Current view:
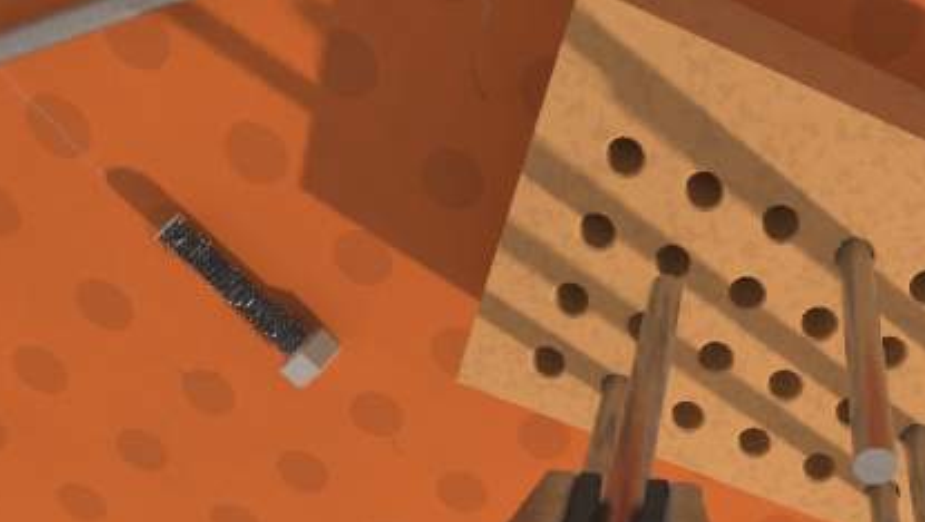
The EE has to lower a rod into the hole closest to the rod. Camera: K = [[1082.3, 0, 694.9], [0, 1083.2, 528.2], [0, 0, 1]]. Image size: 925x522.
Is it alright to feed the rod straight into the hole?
Yes. It's lined up and straight, so slide it straight in.
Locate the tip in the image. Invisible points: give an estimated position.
[666, 290]
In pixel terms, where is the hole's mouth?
[672, 263]
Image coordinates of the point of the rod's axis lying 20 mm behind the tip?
[649, 372]
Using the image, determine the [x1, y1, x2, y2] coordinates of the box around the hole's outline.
[654, 246, 690, 280]
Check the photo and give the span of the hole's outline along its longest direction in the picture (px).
36
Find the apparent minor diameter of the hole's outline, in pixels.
33
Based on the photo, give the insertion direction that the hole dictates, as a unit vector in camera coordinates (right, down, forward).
[0.07, -0.62, 0.78]
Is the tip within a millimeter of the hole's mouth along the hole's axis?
No
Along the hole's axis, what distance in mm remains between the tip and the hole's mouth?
8 mm
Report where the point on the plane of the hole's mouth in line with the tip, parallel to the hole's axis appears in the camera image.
[671, 263]
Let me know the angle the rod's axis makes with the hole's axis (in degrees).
0
